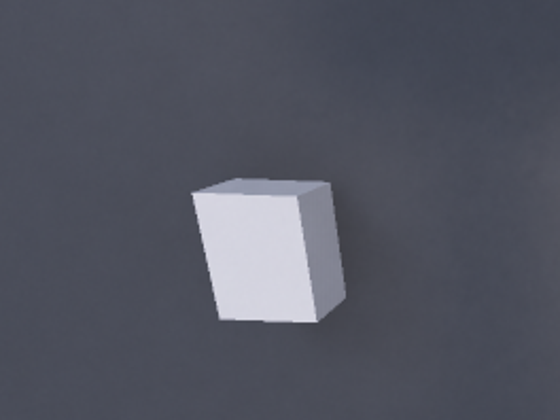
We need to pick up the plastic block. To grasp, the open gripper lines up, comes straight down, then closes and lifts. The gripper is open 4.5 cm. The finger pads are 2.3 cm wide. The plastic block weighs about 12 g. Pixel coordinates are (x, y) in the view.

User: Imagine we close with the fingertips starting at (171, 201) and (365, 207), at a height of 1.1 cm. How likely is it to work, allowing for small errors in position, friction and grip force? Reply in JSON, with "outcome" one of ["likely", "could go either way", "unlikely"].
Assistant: {"outcome": "likely"}
